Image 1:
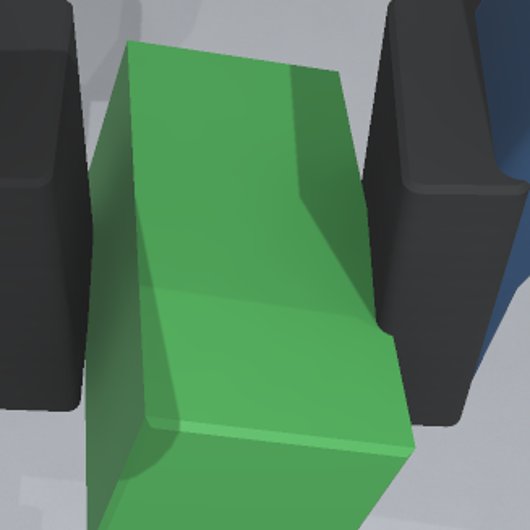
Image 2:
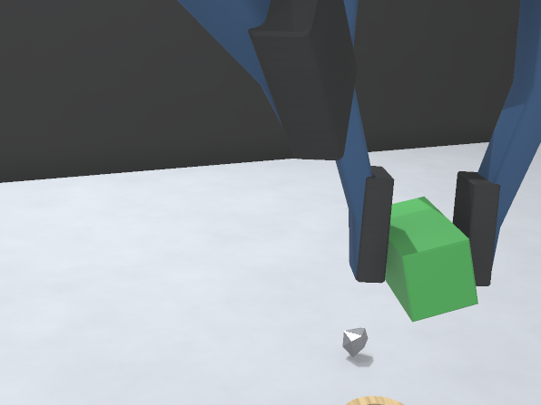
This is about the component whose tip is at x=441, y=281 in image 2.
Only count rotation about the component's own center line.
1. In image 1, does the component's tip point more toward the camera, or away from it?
away

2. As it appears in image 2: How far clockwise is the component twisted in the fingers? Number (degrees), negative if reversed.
-15

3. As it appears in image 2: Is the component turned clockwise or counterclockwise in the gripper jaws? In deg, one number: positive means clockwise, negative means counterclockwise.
-15

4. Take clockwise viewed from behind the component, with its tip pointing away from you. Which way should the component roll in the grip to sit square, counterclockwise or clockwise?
counterclockwise

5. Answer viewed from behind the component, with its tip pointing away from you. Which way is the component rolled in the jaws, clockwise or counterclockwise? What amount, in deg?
clockwise, 15°
